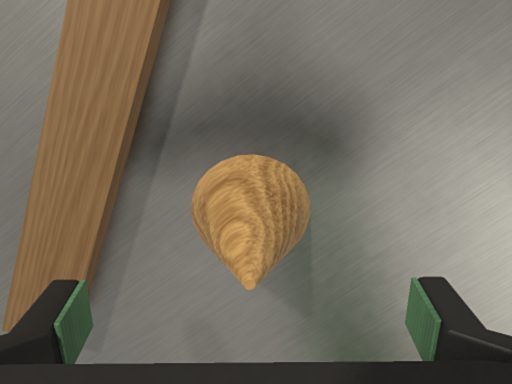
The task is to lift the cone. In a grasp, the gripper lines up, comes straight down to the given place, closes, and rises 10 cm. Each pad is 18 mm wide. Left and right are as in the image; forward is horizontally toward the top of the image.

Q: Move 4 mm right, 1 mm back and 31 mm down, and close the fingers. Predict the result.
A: It's held firmly, and lifts cleanly.

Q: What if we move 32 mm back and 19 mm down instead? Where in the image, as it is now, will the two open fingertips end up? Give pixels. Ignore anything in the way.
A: (117, 342) and (382, 340)

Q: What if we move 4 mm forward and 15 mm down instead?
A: (102, 268) and (395, 266)
